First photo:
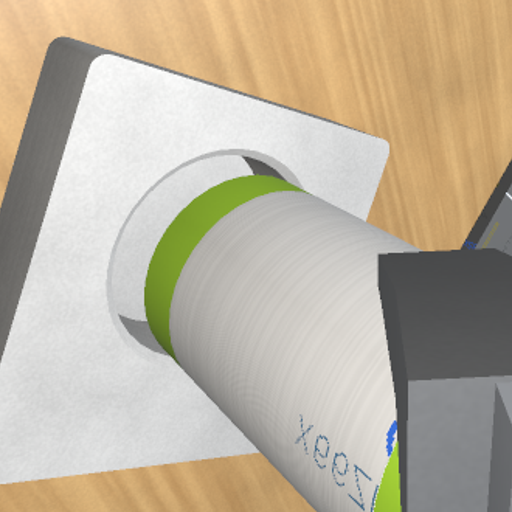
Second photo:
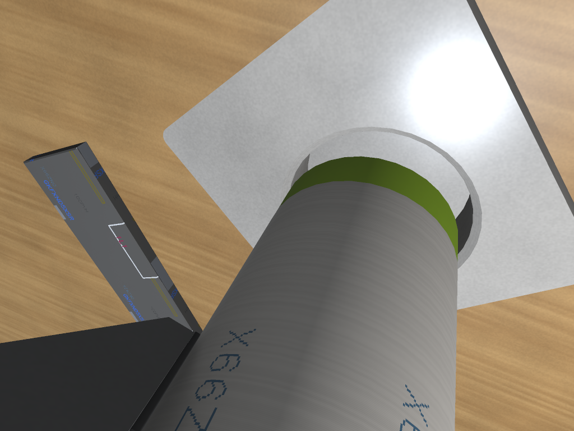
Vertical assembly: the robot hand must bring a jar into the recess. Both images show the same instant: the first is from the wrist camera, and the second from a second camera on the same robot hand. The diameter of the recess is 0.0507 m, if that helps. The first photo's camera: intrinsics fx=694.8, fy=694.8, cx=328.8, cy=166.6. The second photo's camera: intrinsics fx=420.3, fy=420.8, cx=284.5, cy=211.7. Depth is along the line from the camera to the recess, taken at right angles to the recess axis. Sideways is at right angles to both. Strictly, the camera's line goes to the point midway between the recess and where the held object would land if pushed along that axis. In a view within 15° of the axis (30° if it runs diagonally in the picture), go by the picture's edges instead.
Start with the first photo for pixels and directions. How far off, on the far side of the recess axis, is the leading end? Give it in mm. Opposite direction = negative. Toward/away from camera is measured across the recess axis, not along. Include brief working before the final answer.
The first photo: leading end at (235, 269), recess at (220, 261)
The second photo: leading end at (365, 230), recess at (373, 218)
Let g be the gap along the axis, d the offset away from the first photo's camera, and s the offset downward in the first photo
s ≈ -0.7 mm
In the first photo it looks 4.0 mm out along the axis: 0.63 g + 0.78 d = 4.0
In the second photo it looks -1.2 mm across the axis (right is positive): -0.94 d - 0.34 s = -1.2
Solving: g = 4.5 mm, d = 1.5 mm
=> 1.5

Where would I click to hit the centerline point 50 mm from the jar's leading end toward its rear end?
(382, 377)

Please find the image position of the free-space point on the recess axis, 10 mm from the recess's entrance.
(242, 278)

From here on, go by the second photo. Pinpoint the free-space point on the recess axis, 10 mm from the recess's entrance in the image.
(367, 241)

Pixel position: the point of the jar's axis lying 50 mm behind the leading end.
(315, 393)

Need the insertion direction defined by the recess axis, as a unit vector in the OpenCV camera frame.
[0.33, -0.56, 0.76]

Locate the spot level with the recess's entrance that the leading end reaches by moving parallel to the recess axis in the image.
(368, 221)

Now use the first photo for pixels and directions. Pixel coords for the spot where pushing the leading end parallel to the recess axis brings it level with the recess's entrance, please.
(226, 262)

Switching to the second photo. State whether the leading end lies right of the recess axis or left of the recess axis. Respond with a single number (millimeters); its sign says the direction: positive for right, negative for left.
-1.2

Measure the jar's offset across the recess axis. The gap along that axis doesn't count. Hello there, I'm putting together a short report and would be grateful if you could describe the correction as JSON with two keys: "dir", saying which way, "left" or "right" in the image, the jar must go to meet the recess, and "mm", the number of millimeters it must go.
{"dir": "right", "mm": 1.2}
